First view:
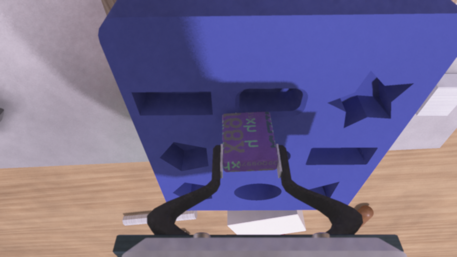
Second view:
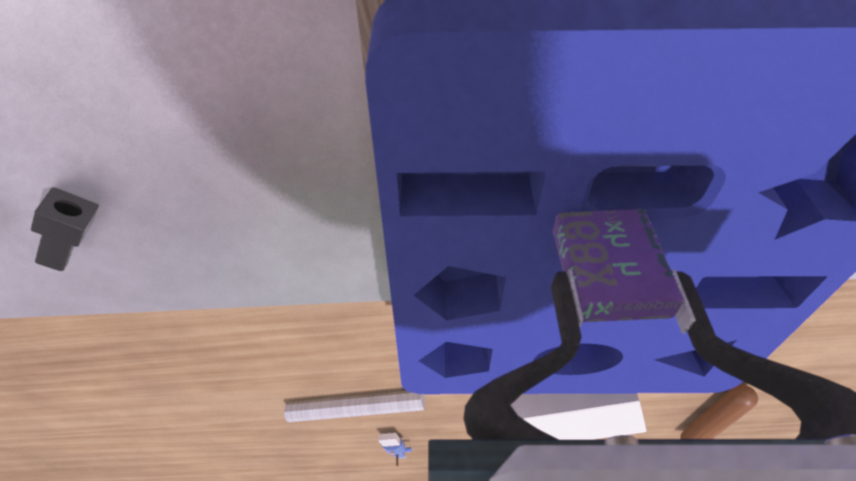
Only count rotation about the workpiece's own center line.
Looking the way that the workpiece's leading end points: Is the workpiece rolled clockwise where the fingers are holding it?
no

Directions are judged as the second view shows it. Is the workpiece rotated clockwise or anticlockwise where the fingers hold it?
anticlockwise

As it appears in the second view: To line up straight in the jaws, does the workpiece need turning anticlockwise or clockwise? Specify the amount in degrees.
2.1 deg clockwise
